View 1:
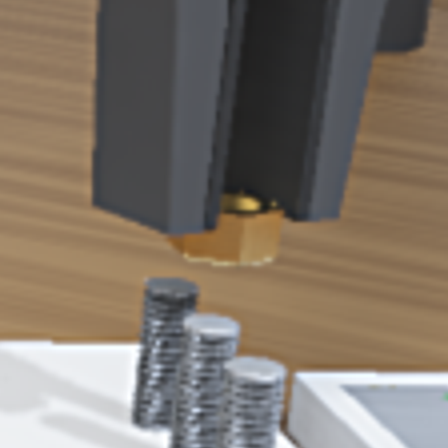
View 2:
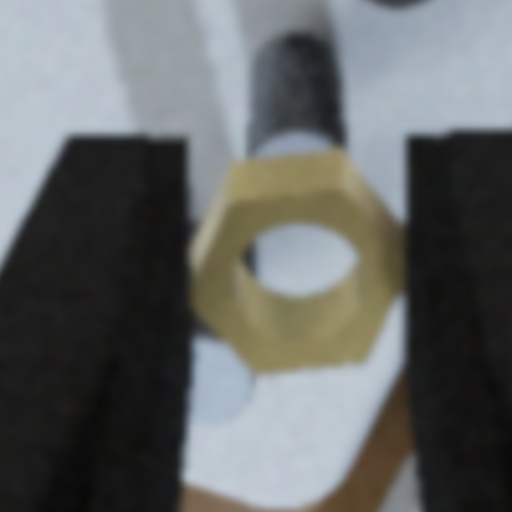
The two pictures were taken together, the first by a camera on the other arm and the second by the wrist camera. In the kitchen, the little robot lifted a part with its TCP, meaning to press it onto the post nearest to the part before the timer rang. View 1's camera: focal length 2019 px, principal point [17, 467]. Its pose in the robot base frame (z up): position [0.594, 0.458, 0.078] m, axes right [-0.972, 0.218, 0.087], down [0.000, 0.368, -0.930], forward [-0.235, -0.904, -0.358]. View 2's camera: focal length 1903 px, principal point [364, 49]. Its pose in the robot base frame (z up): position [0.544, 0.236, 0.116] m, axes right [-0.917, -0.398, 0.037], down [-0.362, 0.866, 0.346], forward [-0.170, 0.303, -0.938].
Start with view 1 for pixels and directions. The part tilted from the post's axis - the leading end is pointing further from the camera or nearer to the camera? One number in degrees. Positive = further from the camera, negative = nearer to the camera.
0.0

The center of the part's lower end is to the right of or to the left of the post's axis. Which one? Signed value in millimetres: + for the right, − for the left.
0
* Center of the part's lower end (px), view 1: [220, 252]
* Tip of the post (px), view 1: [211, 322]
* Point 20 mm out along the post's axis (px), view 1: [237, 126]
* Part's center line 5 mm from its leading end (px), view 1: [227, 203]
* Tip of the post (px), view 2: [297, 179]
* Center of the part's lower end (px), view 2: [298, 238]
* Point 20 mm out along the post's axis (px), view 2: [299, 362]
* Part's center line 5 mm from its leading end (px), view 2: [298, 283]
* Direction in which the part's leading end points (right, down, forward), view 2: [-0.04, -0.35, 0.94]
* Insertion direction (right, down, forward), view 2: [-0.04, -0.35, 0.94]
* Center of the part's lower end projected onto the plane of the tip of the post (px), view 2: [297, 179]
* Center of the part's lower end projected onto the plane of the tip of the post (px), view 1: [211, 322]
